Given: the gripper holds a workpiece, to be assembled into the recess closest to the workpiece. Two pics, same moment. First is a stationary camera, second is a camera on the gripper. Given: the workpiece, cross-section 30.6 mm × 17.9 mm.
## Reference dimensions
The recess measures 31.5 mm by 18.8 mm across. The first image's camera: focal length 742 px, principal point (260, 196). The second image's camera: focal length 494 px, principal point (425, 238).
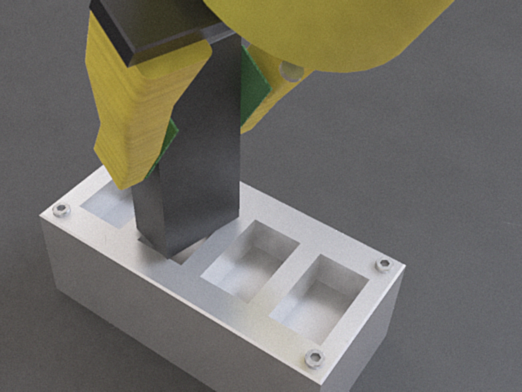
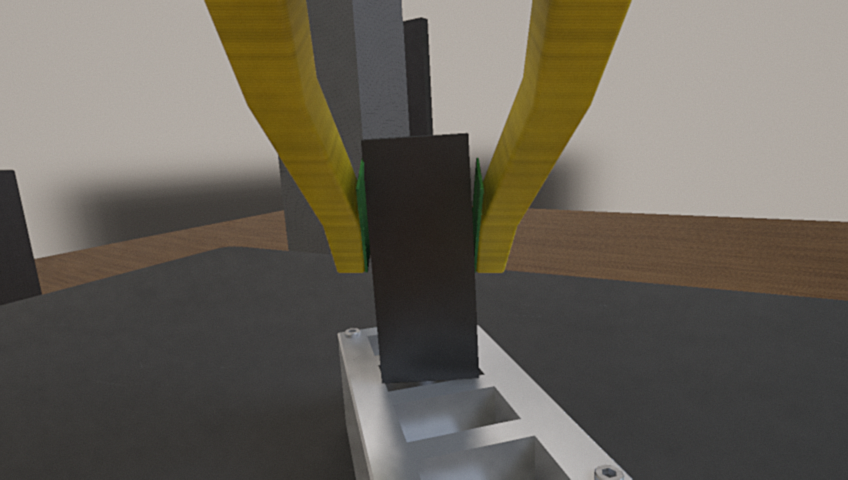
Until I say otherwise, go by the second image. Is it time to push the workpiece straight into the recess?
Not yet. Twist the workpiece 15 degrees anticlockwise, as seen from its upper end. Then guide it straight in.
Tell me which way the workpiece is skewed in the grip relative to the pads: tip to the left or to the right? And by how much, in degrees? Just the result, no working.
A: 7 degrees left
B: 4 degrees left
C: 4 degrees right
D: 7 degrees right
C
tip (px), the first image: (188, 223)
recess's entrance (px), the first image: (188, 224)
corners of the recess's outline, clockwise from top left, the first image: (137, 239), (194, 187), (237, 209), (181, 265)
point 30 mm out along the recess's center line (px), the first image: (185, 159)
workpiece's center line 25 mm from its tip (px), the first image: (185, 169)
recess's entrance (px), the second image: (429, 369)
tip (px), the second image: (430, 368)
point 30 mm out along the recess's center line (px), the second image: (425, 282)
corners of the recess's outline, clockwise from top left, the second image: (378, 365), (465, 350), (485, 374), (388, 391)
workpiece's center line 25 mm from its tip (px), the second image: (425, 295)
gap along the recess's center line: 0.4 mm
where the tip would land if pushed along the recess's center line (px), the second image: (430, 369)
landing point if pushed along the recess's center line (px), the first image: (188, 224)
